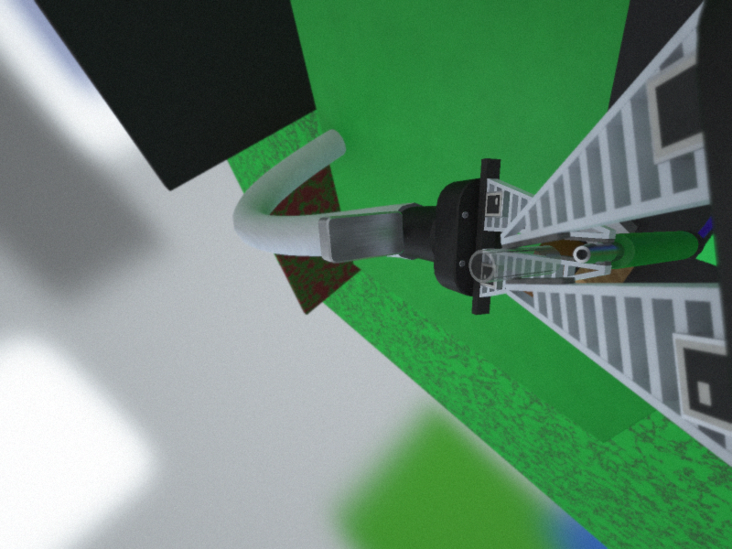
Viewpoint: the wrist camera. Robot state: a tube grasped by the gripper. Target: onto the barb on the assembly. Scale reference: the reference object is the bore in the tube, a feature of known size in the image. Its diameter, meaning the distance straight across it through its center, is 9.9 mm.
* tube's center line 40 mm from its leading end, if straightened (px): [483, 266]
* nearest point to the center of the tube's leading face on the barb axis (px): [555, 256]
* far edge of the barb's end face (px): [573, 255]
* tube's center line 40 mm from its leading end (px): [482, 266]
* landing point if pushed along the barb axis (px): [573, 257]
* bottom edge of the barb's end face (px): [582, 262]
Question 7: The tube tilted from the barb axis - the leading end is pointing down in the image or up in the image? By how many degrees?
0 degrees
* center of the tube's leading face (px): [547, 259]
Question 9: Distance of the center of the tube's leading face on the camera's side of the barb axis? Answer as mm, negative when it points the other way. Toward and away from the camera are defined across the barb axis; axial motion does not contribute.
-3.5
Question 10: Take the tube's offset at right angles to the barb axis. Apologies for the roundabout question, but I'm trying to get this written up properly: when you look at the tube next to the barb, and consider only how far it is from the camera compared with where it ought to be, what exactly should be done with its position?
Move it closer to the camera
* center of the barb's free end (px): [581, 254]
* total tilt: 1 degree
